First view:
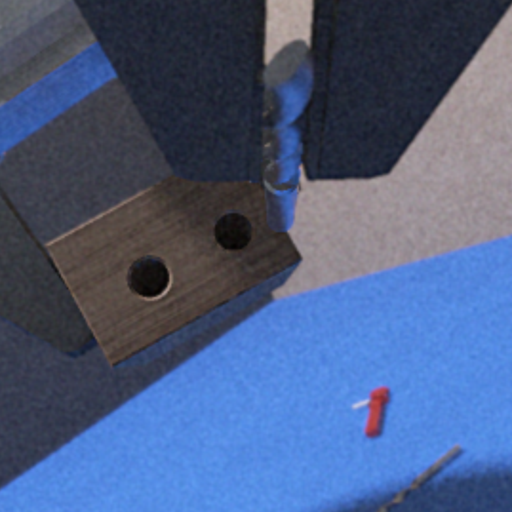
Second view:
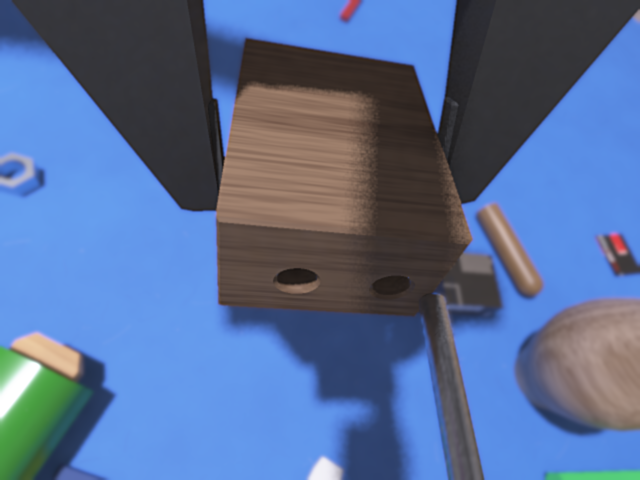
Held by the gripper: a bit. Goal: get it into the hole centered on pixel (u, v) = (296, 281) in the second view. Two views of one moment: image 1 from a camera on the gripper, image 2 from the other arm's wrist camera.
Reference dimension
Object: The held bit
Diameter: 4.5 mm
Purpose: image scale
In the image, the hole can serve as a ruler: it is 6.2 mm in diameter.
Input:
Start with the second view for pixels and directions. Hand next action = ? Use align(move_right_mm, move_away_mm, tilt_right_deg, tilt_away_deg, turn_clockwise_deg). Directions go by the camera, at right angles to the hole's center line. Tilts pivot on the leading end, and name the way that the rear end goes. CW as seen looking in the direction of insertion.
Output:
align(-20.7, -9.4, 2, 2, 0)
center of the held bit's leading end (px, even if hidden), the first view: (280, 219)
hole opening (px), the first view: (149, 277)
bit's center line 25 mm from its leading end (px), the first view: (281, 186)
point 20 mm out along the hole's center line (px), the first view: (133, 263)
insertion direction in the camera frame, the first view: [-0.03, 0.13, 0.99]
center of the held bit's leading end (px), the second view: (431, 298)
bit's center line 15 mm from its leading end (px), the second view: (448, 389)
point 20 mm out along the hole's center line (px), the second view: (296, 420)
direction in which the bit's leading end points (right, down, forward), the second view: [0.01, -0.77, 0.64]
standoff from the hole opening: 0.03 cm
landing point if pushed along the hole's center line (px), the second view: (431, 297)
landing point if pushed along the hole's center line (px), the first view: (280, 219)
